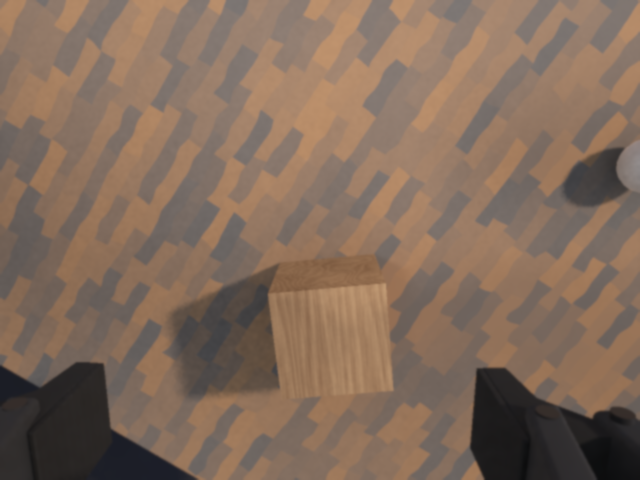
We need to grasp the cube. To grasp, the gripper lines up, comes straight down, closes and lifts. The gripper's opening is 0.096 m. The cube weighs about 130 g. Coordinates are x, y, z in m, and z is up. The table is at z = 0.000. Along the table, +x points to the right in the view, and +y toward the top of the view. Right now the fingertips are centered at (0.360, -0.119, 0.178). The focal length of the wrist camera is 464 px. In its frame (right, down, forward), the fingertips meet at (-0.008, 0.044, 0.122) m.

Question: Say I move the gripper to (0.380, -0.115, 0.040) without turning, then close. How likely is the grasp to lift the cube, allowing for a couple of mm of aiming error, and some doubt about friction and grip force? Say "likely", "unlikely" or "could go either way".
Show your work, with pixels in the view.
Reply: Open fingertips: (259, 256) and (434, 257)
Their height above the table: 0.040 m
Way in: clear.
The fingers overlap it by 0.020 m from their tips.
They meet a corner or a slope.
That's too steep for friction to hold.
Answer: unlikely
